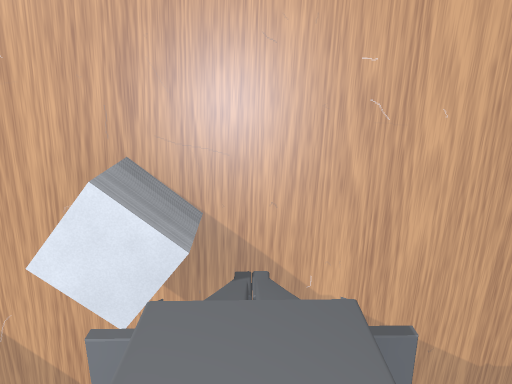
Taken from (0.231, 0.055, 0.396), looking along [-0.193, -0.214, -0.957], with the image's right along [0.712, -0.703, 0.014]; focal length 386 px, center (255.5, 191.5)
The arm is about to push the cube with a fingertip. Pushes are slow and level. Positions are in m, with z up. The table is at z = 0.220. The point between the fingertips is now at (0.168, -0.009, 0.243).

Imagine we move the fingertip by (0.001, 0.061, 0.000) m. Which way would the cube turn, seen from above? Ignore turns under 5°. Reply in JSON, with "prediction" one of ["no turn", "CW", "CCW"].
{"prediction": "CCW"}

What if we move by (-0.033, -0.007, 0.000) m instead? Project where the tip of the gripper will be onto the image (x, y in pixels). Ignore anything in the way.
(212, 337)

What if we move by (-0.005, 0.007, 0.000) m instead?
(233, 281)
